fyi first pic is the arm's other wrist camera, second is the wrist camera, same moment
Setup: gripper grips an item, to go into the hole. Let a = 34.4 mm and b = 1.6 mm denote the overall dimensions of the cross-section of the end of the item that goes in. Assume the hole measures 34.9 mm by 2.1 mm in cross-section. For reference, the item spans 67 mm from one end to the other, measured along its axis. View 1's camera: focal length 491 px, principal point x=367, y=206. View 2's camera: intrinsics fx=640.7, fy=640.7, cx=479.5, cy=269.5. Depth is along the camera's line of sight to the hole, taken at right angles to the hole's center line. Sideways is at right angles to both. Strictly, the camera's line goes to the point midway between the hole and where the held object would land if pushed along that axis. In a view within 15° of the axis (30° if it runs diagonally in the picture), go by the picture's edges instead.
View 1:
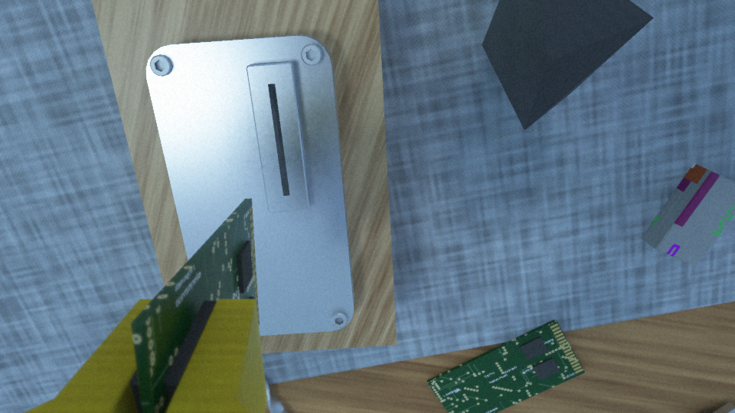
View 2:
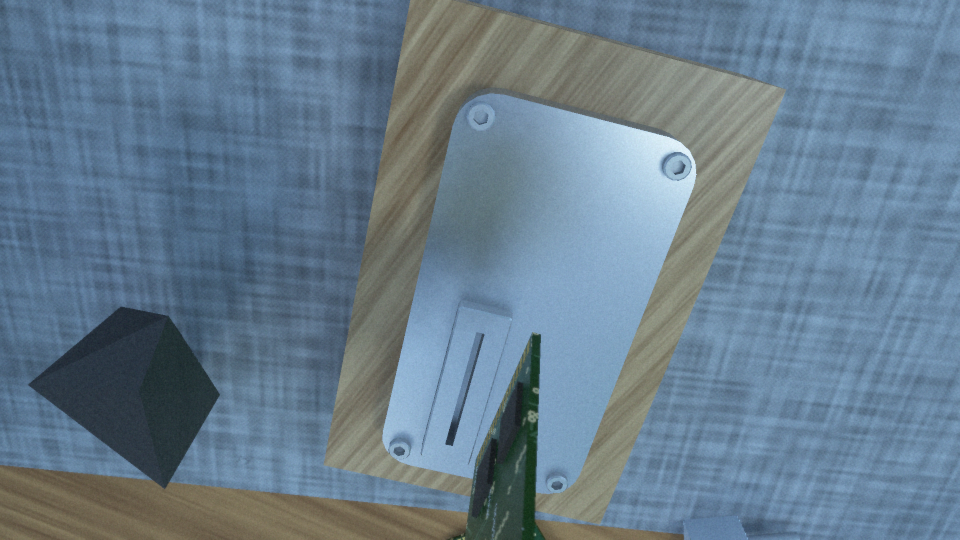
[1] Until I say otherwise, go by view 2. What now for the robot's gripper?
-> Swing the item's rear end 4° right and 7° toward the camera, pivoting on its tip. Roll it 4° counterclockwise, as seen from its rear end. Move the item 9.2 mm left and 21.7 mm away from the camera. Then slide it straight in.
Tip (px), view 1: x=252, y=263
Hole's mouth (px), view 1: x=279, y=142
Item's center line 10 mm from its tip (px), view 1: x=245, y=277
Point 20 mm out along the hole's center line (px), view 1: x=267, y=160
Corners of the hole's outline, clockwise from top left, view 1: x=267, y=84, x=274, y=83, x=289, y=195, x=283, y=195
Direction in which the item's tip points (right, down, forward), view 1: [-0.04, -0.23, 0.97]
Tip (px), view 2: x=506, y=400
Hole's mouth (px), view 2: x=464, y=391
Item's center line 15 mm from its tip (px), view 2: x=500, y=460
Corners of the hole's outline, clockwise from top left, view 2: x=476, y=331, x=484, y=333, x=452, y=446, x=444, y=444
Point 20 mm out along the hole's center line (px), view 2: x=459, y=442
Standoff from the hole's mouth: 34.1 mm
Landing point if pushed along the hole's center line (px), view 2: x=505, y=317
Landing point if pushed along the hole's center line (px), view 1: x=274, y=213
